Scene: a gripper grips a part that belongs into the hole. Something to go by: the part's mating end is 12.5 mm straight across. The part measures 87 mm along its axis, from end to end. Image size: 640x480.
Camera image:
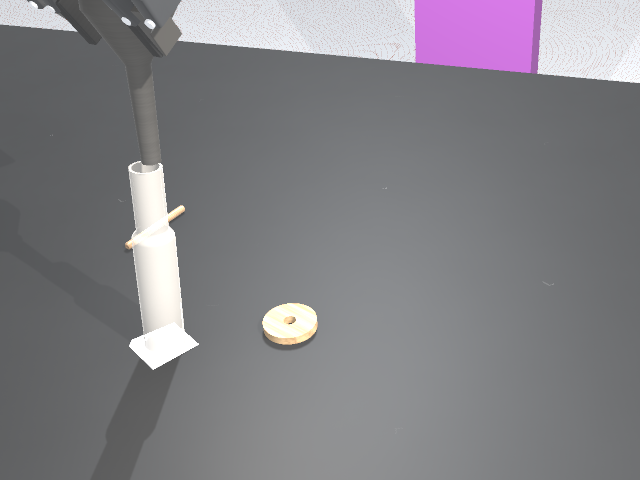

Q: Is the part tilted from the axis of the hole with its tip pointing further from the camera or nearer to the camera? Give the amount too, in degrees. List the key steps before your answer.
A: If it were straight, the part would be seen about 67° from end-on
It's seen about 70° from end-on
Its tail end leans 70 - 67 = 3° further from the camera, so its tip points nearer to the camera
Answer: Nearer, 3°

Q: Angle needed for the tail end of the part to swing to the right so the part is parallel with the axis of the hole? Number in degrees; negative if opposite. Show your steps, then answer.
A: Tip at (151, 161)
50 mm back along its center line: (138, 63)
If it were straight, that would be at (140, 64)
The difference has a component of 2.7 px to the left
At about 2.15 px/mm, that's 2.7 / 2.15 = 1.3 mm
Its tail end leans asin(1.3 / 50) = 1° that way, so its tip points to the right
Answer: 1

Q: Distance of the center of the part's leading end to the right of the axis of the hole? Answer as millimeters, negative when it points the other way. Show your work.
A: Tip at (151, 161), hole at (145, 166)
Gap along the axis ≈ 7.1 mm
Pushed straight in, it lands at (152, 174)
Its miss has a component of 6.5 px to the right
Scale that way ≈ 1.99 px/mm
Offset = 6.5 / 1.99 = 3.3 mm
Answer: 3.3

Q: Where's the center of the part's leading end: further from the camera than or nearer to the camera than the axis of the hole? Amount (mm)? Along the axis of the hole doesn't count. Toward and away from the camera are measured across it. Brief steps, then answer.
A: Tip at (151, 161), hole at (145, 166)
Gap along the axis ≈ 7.1 mm
Pushed straight in, it lands at (152, 174)
Its miss has a component of 8.3 px nearer to the camera
Scale that way ≈ 0.8 px/mm
Offset = 8.3 / 0.8 = 10.4 mm
Answer: Nearer, 10.4 mm
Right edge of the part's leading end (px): (161, 160)
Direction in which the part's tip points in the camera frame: [0.04, 0.89, 0.45]
